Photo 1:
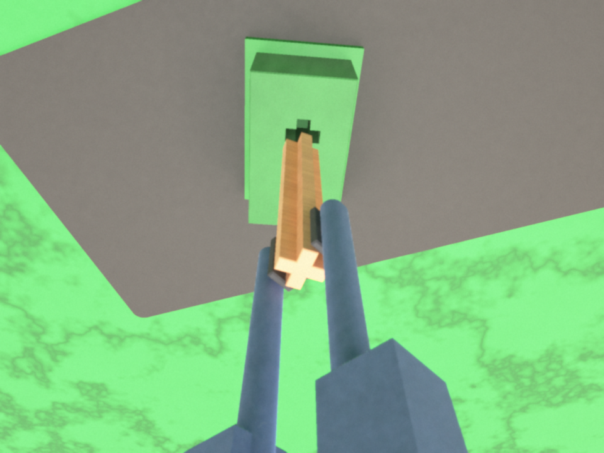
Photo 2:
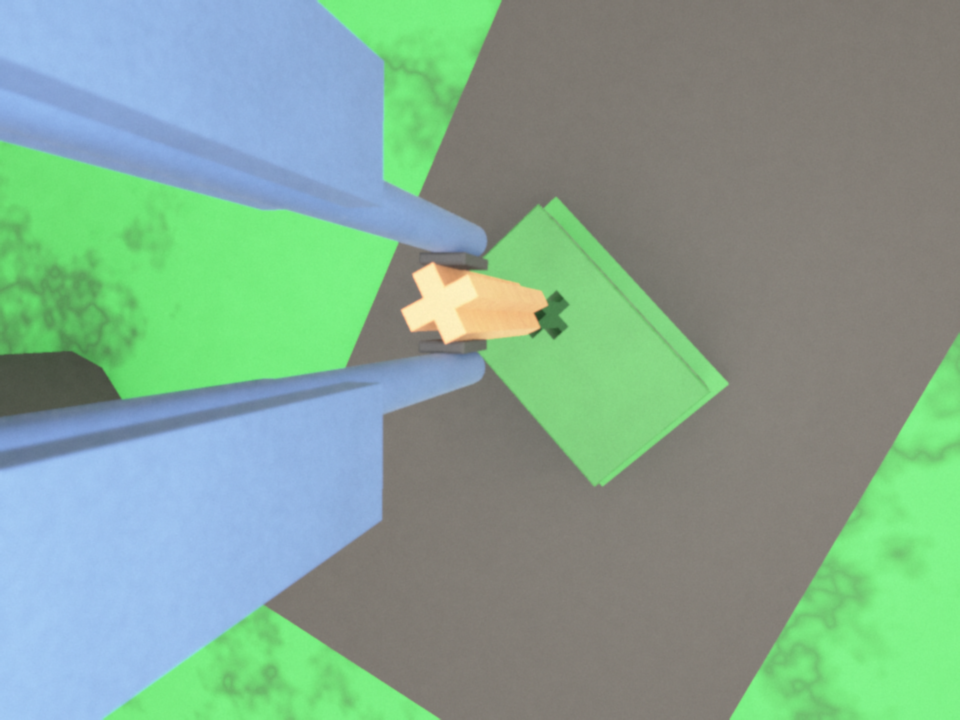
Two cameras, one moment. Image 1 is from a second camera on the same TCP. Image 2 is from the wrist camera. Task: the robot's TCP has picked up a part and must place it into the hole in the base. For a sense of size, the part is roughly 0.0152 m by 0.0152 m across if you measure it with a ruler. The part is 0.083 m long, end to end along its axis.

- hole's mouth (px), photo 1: (302, 136)
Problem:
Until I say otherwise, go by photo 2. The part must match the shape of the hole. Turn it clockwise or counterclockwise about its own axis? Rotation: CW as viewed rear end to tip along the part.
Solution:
counterclockwise
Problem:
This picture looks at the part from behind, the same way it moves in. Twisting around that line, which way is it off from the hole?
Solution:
Clockwise.
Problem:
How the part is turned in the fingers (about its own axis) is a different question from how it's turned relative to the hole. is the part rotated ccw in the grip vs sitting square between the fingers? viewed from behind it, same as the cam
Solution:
yes
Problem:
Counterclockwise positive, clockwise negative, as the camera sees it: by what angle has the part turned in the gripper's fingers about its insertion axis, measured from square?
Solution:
27°
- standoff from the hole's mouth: 21.6 mm
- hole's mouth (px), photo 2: (544, 314)
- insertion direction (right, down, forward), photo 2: [0.27, -0.06, 0.96]
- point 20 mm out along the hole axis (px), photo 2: (533, 314)
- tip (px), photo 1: (300, 148)
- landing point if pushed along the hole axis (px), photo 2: (536, 310)
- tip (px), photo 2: (523, 309)
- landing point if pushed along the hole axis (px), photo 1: (300, 130)
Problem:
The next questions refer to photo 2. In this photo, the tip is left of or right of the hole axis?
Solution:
left
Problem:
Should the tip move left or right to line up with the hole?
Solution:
right
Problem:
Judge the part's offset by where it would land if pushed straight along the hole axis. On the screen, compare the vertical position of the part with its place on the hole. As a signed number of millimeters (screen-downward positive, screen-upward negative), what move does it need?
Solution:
+1.6 mm
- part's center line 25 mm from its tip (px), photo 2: (505, 307)
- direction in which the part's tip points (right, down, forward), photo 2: [0.26, -0.06, 0.96]
